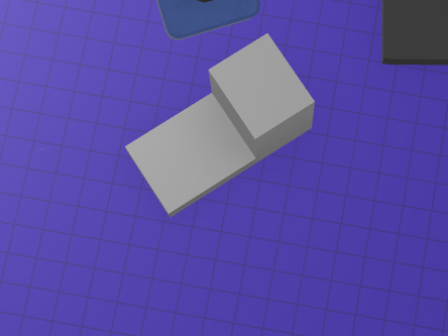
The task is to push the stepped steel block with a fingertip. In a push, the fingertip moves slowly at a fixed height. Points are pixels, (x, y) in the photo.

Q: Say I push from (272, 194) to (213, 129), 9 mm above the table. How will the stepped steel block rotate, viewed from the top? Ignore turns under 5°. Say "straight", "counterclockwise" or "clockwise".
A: clockwise
